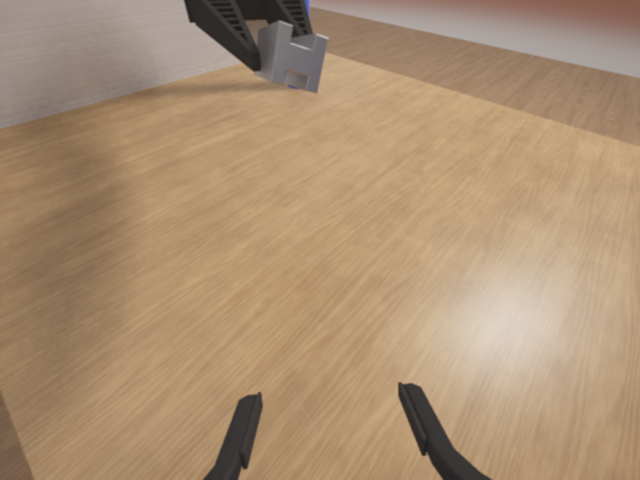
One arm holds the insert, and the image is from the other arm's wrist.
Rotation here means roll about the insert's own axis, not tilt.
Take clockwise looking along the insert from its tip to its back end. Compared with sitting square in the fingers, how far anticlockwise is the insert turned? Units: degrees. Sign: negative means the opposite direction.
-17.6
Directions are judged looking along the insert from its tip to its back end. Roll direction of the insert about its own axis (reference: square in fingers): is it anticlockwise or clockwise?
clockwise
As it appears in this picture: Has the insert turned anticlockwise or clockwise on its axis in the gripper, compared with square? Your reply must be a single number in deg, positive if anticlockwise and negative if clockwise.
-17.6
